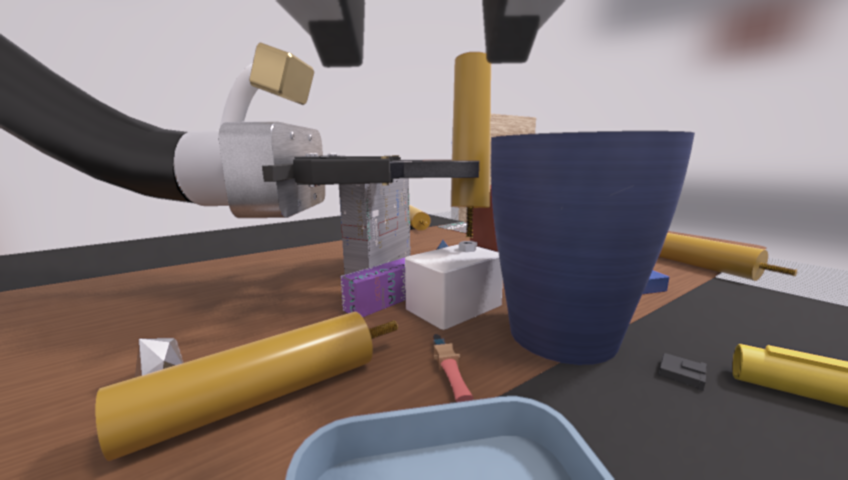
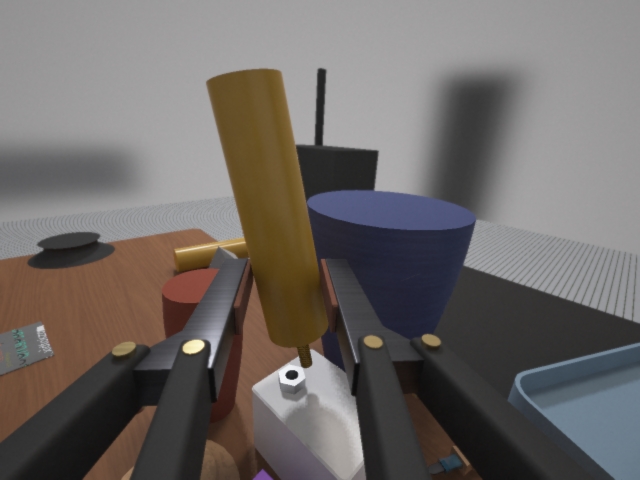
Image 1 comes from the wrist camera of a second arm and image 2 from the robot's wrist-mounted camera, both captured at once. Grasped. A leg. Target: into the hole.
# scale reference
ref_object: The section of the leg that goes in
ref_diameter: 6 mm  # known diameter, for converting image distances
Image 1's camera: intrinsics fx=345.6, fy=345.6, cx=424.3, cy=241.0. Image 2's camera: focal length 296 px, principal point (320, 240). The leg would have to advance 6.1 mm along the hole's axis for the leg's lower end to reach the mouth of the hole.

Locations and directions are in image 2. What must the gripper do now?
Swing the leg's rear end 12° to the right, pivoting on its bottom. Move the leg 7.0 mm to the left. Then guide it straight in.
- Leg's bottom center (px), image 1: (469, 237)
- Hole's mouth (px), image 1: (467, 243)
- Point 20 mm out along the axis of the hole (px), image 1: (468, 216)
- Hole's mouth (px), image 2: (291, 374)
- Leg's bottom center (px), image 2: (306, 364)
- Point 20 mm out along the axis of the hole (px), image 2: (292, 340)
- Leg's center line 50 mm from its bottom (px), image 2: (286, 271)
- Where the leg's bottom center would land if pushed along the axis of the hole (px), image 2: (306, 374)
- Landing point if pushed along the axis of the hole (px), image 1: (468, 245)
